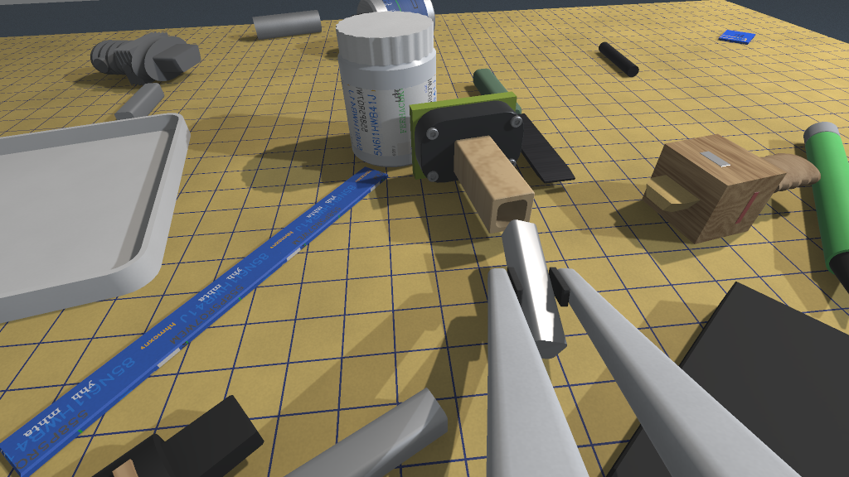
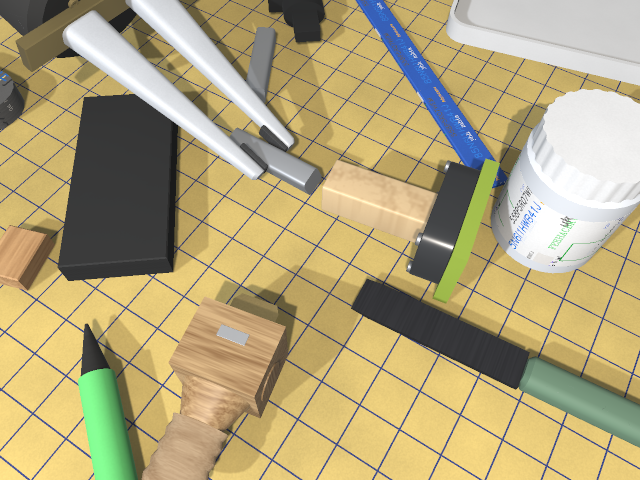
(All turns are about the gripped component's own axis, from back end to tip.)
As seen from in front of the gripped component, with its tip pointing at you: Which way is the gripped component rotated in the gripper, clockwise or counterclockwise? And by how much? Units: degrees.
18 deg counterclockwise
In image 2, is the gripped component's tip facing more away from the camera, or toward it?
toward
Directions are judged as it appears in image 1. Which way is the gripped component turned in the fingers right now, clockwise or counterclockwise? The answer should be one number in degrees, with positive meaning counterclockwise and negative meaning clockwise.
-18
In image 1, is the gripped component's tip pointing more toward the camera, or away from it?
away
